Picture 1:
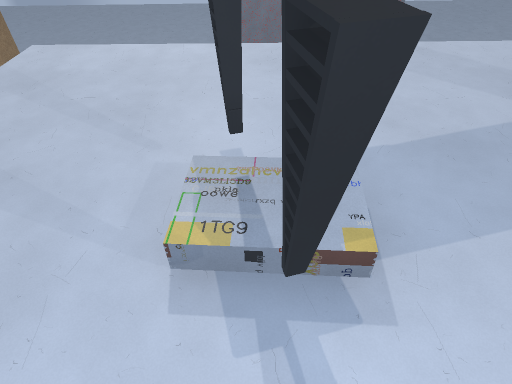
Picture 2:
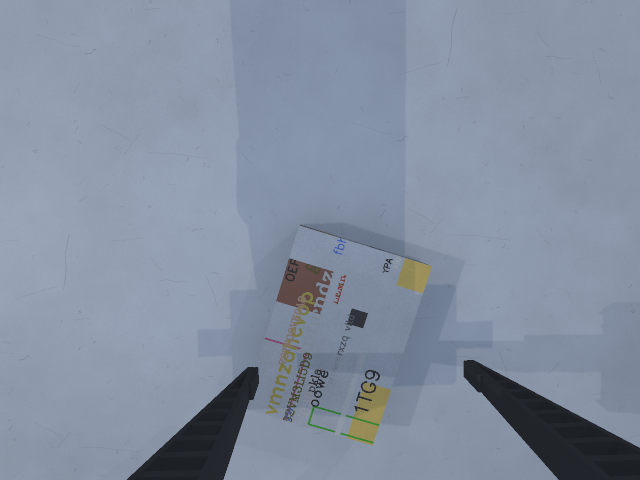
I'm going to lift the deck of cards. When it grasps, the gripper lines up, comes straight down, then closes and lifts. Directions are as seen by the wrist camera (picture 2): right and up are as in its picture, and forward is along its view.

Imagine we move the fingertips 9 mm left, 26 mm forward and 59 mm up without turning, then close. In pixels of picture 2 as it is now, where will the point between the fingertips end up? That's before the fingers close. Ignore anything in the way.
[338, 235]

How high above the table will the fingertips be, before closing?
6 mm

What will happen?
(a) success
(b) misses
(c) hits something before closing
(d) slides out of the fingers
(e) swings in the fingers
d

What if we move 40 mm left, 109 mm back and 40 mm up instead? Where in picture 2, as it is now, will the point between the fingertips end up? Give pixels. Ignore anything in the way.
[126, 389]

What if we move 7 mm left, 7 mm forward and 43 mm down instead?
[344, 461]
